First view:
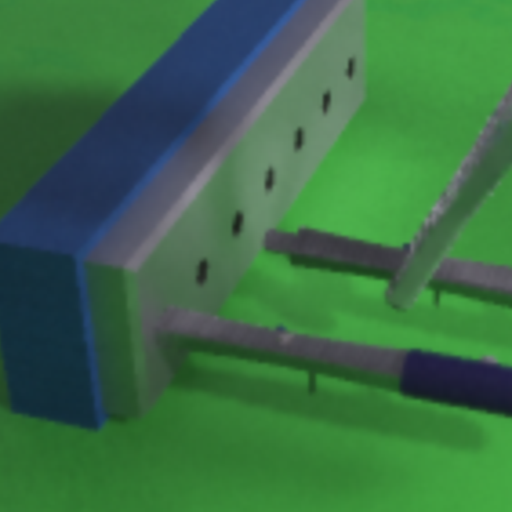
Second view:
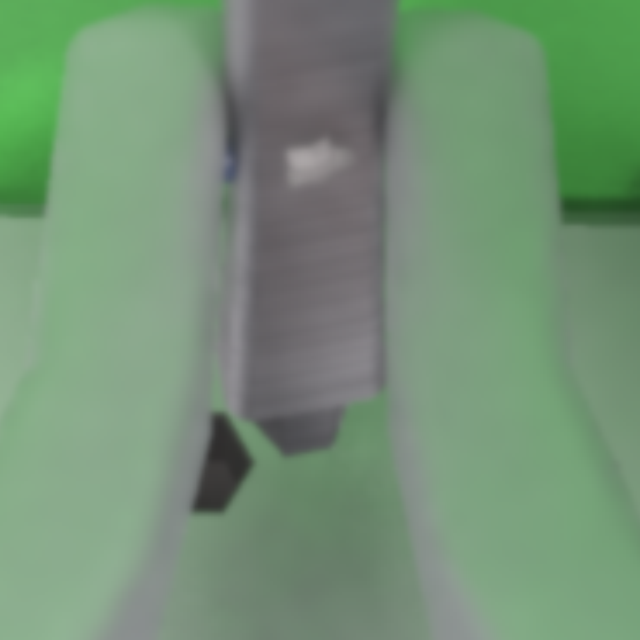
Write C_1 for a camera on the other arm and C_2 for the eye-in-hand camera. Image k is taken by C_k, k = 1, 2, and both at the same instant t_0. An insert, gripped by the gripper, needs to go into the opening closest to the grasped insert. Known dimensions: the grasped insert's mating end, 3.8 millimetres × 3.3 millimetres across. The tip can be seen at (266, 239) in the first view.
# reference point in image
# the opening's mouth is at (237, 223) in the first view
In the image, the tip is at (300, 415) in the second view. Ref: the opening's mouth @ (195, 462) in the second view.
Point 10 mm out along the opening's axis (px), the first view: (297, 233)
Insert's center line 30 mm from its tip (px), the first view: (456, 276)
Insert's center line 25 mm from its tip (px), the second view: (307, 88)
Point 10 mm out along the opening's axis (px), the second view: (193, 362)
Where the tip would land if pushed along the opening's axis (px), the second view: (297, 478)
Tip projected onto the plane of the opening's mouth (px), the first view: (228, 233)

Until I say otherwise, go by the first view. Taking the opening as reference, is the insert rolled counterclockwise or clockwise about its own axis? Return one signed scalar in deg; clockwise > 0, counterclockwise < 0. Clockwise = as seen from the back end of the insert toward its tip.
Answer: -12

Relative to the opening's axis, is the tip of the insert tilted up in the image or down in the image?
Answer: Up

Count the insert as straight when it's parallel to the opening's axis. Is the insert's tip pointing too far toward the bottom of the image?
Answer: No

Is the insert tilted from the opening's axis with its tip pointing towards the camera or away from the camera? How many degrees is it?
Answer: Towards, 2 degrees

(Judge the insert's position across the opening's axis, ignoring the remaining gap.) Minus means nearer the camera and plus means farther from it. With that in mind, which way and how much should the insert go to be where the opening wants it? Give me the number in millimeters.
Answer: +3.8 mm
